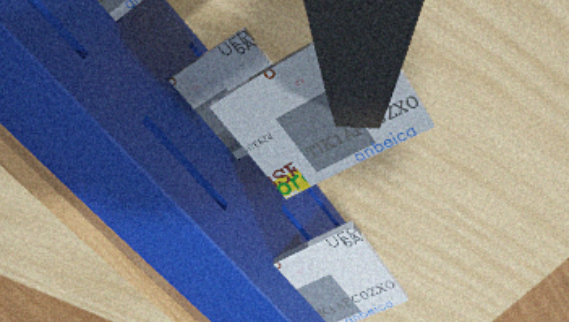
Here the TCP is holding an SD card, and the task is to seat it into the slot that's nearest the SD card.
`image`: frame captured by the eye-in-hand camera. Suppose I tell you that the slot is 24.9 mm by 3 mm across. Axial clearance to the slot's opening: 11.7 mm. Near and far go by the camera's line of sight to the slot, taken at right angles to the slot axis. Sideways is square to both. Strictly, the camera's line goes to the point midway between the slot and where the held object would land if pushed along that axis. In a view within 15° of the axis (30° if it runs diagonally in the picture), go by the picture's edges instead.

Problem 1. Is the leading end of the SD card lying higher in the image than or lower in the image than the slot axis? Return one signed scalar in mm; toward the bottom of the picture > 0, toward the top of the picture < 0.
4.3
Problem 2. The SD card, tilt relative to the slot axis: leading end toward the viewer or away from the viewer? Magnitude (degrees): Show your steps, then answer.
Leading end at (249, 152)
30 mm back along its center line: (392, 75)
If it were straight, that would be at (391, 75)
The difference has a component of 0.2 px toward the viewer
At about 0.93 px/mm, that's 0.2 / 0.93 = 0.2 mm
Its tail end leans asin(0.2 / 30) = 0° that way
Answer: 0 deg
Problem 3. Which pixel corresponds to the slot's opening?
(186, 164)
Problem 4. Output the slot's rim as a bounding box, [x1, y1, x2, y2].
[141, 114, 227, 211]
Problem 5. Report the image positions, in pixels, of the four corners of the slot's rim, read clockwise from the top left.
(146, 114), (227, 203), (225, 211), (141, 122)
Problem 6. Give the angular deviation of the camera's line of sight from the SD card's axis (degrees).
66 deg
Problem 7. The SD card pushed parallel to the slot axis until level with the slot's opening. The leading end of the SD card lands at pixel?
(201, 180)
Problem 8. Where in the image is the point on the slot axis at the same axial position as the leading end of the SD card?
(234, 134)
